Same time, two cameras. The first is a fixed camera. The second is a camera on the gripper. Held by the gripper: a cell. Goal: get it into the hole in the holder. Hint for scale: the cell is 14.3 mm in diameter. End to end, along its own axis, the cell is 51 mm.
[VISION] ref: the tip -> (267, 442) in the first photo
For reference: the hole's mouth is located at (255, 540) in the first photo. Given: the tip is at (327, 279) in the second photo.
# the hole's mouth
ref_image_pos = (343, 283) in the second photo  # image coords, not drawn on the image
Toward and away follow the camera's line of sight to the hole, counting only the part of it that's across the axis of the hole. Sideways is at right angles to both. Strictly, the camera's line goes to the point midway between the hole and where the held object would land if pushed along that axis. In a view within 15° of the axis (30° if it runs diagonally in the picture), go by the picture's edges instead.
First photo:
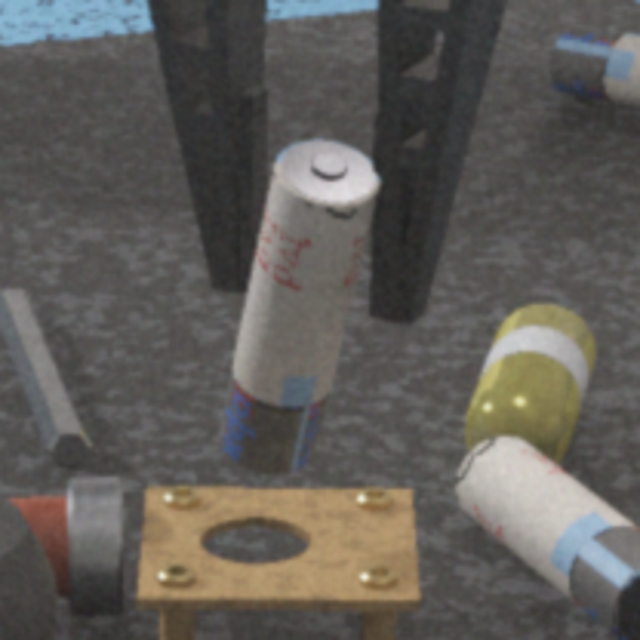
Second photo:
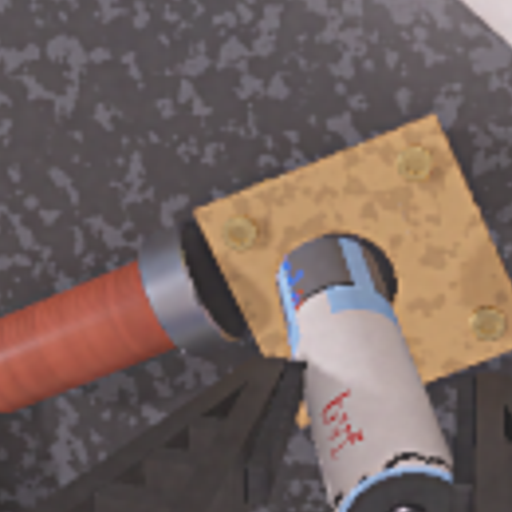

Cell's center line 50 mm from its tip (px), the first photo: (328, 171)
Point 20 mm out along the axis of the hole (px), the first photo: (256, 413)
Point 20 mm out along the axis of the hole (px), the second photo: (326, 330)
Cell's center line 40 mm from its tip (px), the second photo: (385, 460)
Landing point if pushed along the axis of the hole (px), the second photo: (338, 250)
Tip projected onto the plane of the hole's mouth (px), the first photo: (266, 526)
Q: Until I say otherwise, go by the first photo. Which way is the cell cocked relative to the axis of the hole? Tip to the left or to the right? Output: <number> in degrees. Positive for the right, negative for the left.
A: -9
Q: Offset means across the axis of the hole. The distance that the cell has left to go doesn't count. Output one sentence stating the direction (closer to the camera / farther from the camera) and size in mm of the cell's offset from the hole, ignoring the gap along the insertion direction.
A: The cell is 5 mm farther from the camera.
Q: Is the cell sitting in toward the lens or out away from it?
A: out
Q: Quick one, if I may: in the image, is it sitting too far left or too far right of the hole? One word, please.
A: right
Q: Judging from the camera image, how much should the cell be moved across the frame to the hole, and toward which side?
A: 2 mm toward the left
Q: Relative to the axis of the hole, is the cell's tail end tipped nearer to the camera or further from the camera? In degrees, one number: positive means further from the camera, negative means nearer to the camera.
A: -19
